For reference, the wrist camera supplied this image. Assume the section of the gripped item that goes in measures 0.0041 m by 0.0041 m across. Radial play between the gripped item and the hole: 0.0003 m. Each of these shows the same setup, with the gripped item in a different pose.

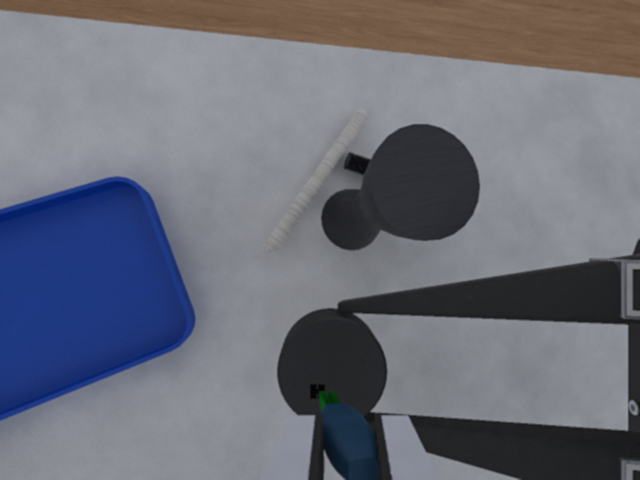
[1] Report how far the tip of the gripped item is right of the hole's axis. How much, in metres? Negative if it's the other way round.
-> +0.0026
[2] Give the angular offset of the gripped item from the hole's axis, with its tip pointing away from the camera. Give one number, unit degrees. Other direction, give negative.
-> 0
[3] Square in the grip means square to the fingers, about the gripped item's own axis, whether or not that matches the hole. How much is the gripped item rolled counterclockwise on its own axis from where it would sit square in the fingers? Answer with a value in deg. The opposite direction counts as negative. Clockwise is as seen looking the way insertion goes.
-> -1

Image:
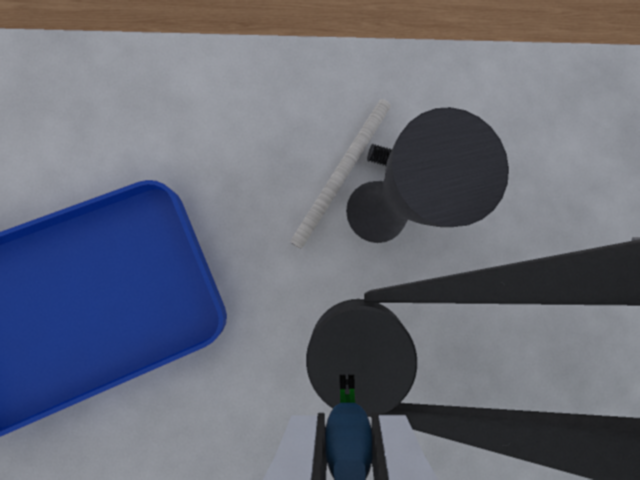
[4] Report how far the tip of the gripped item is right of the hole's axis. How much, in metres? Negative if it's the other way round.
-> 0.0000
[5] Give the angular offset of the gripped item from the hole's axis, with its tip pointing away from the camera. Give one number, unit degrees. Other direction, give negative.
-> 0
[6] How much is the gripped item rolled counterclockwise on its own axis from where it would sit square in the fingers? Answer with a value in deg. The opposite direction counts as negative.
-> 0

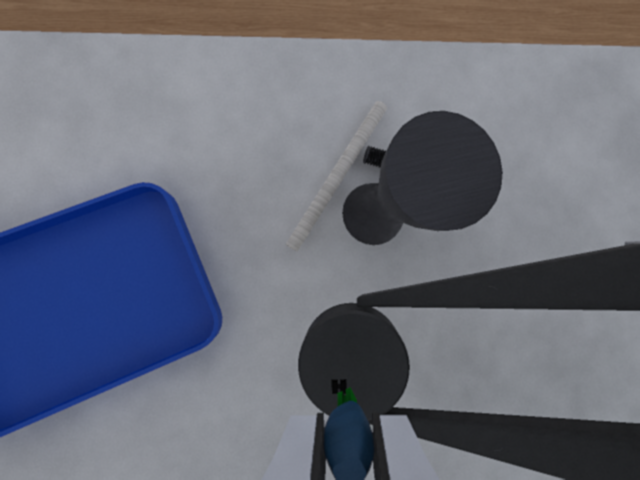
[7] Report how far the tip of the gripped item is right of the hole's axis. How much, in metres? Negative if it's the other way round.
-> +0.0025
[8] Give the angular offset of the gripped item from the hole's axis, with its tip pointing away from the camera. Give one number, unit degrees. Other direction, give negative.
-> 0
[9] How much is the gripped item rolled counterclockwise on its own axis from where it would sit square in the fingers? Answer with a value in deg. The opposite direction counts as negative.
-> +25
